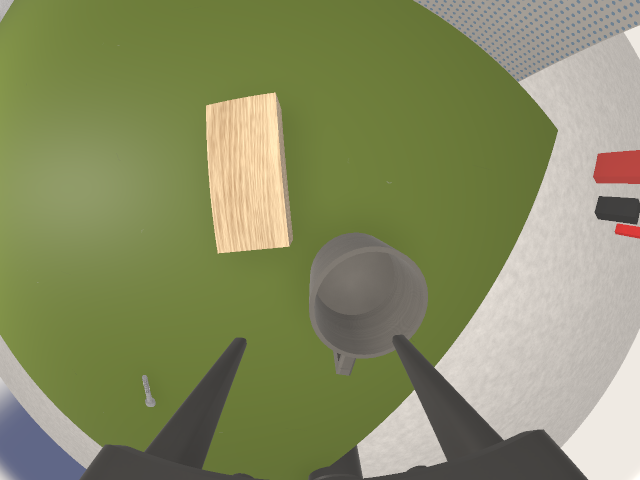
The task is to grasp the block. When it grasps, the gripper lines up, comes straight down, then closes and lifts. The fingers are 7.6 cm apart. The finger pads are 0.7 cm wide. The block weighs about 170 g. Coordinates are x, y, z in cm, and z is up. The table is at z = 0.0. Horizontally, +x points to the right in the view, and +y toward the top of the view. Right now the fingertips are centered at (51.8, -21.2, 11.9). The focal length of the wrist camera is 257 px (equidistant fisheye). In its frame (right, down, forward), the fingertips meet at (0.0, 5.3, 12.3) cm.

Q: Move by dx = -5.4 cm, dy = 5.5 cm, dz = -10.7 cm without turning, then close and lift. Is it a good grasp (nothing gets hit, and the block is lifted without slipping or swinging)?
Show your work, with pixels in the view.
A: Open fingertips: (215, 221) and (298, 219)
Their height above the table: 1.2 cm
Way in: clear.
The fingers overlap it by 2.7 cm from their tips.
Width at the pads: 5.9 cm
Once gripped, the pads press on it about 5° from head-on.
Weight: about 170 g
Center of mass: (249, 173), 4.0 cm horizontally from the middle of where it's gripped
The pads can hold that.
Answer: Yes

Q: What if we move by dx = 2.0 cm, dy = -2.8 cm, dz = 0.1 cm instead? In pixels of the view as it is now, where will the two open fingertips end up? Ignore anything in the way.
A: (287, 384) and (419, 375)

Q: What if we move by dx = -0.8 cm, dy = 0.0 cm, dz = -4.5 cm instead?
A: (251, 307) and (362, 307)

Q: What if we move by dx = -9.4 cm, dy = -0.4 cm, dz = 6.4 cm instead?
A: (46, 380) and (163, 431)

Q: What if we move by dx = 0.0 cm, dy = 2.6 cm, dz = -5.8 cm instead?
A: (262, 266) and (371, 265)

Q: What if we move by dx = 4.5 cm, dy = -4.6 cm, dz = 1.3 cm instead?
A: (333, 421) and (456, 403)

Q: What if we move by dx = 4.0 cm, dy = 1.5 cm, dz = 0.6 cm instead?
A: (323, 323) and (466, 311)

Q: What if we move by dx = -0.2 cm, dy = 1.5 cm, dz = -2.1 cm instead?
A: (249, 300) and (381, 298)

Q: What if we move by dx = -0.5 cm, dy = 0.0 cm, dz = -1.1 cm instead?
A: (242, 331) and (379, 330)
